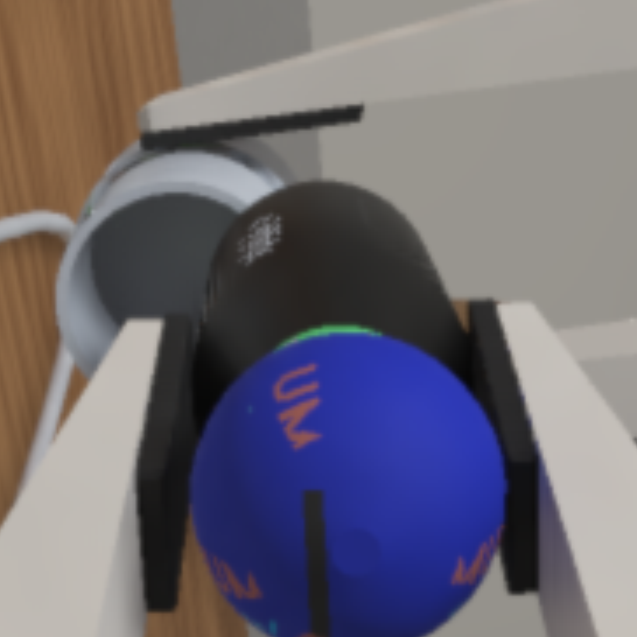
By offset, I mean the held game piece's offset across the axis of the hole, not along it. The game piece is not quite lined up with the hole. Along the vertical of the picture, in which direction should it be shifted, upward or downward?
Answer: Downward

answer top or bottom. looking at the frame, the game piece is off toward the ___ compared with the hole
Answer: top

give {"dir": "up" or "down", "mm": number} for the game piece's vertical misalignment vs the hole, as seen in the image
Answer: {"dir": "up", "mm": 3.5}

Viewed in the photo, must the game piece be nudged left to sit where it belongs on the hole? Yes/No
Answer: Yes
